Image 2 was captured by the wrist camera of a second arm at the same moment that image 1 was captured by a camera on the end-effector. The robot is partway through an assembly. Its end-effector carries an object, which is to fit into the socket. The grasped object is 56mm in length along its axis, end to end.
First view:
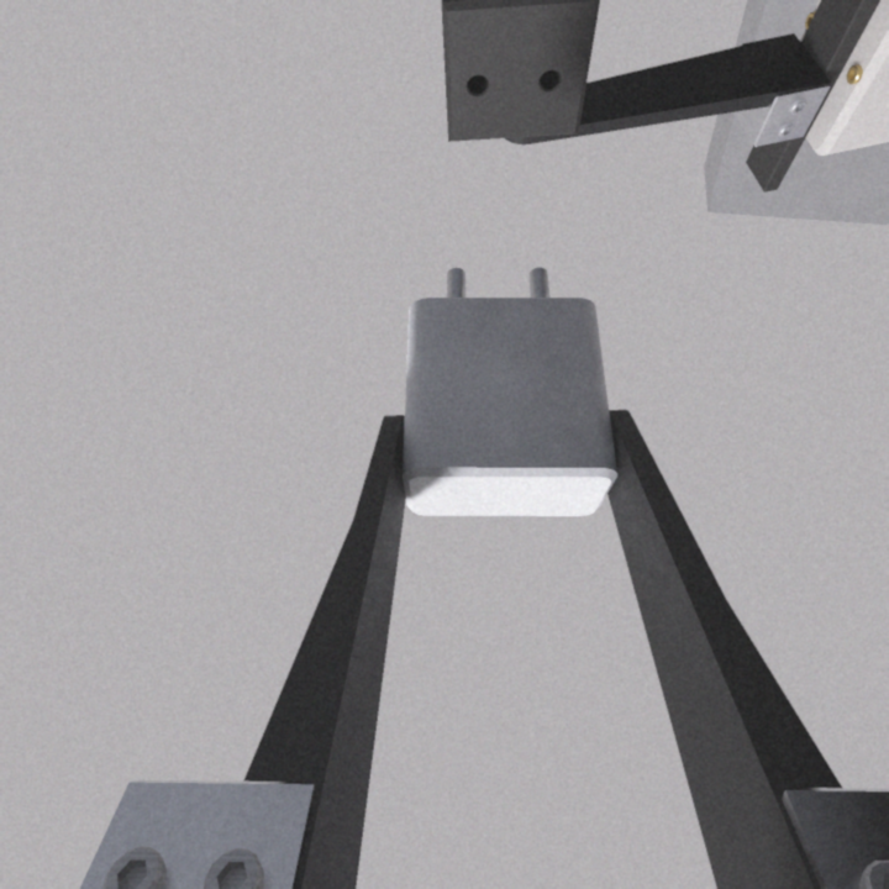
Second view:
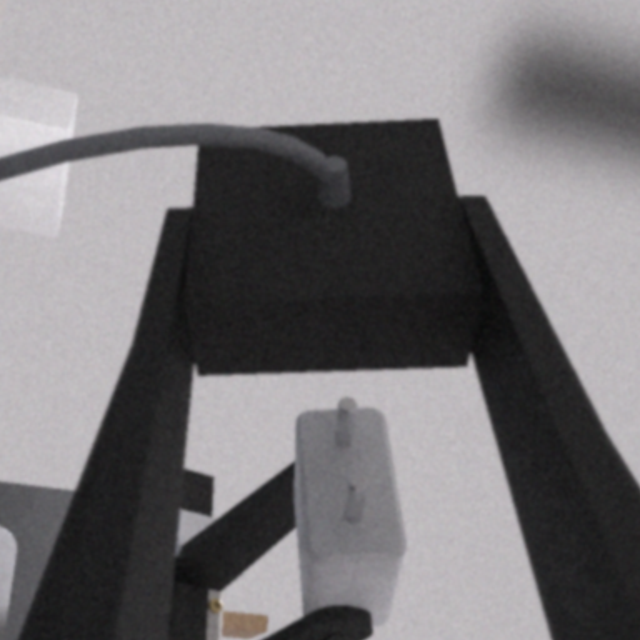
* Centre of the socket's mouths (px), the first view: (513, 83)
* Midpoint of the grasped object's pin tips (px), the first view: (497, 272)
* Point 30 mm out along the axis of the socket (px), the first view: (522, 165)
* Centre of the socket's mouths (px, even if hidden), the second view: (333, 278)
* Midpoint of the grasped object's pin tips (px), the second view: (352, 440)
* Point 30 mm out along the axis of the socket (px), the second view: (331, 391)
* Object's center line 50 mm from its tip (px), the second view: (341, 543)
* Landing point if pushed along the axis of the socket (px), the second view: (361, 243)
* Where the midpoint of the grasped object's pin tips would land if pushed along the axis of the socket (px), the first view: (484, 103)
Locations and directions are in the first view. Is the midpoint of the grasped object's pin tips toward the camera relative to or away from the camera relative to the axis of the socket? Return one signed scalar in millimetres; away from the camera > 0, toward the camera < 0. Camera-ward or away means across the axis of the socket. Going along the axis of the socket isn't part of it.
4.1
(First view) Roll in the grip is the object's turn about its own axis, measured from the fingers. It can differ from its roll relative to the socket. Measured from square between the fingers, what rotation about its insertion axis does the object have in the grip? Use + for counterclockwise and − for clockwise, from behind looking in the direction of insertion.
-3°
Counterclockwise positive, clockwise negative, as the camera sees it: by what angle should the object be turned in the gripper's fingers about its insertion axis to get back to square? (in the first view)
3°
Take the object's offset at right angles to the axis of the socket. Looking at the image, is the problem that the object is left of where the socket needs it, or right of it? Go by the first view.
It's left of it.
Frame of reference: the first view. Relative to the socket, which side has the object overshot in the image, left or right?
Left
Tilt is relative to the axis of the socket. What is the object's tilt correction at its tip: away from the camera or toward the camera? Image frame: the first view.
The tip needs 2° toward the camera.
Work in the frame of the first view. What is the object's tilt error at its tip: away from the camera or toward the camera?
The tip is off by 2° away from the camera.
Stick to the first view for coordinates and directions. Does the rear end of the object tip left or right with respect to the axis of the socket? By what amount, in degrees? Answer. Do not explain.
Left, 1°
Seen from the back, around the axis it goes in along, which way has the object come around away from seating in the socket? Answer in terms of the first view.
Clockwise
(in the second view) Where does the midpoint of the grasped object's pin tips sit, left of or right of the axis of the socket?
Right
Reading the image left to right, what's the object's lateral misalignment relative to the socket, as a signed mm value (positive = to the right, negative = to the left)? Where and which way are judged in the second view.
+4.3 mm
